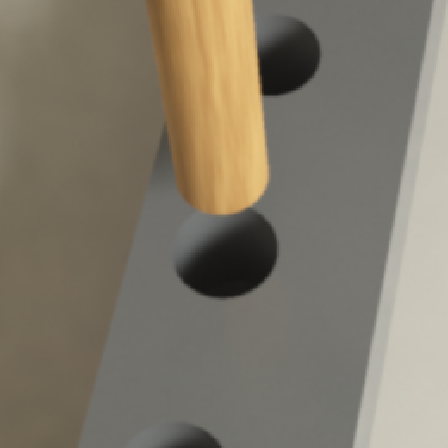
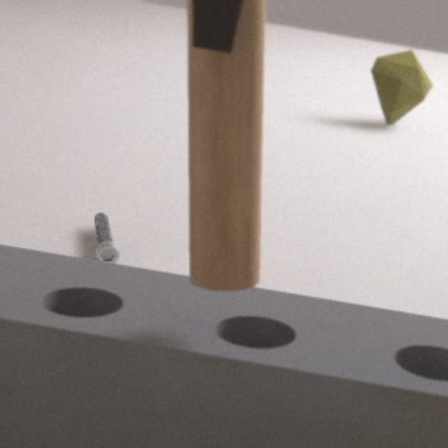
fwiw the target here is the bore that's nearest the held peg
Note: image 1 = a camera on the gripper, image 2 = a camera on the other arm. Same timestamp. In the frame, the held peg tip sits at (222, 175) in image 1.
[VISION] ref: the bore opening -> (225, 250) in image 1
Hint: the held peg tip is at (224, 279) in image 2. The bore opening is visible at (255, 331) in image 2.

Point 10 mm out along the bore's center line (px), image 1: (218, 212)
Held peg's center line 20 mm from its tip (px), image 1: (209, 79)
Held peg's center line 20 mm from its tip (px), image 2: (225, 159)

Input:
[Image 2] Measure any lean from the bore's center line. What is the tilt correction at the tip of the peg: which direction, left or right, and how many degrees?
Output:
Left, 4°

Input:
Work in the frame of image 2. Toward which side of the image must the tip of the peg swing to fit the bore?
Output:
Left
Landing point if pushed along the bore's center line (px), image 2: (220, 327)
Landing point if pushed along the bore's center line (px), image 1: (227, 209)
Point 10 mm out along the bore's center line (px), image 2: (261, 276)
